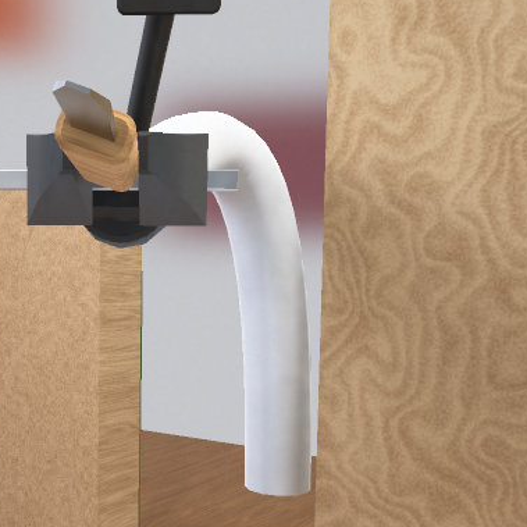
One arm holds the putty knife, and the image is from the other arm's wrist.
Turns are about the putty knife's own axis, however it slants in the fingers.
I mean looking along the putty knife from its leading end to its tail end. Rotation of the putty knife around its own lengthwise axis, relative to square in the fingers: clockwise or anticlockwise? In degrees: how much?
Clockwise, 19 degrees
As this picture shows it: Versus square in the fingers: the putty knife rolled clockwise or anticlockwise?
Clockwise
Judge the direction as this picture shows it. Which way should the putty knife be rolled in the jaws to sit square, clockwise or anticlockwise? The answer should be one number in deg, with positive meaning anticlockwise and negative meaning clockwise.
19
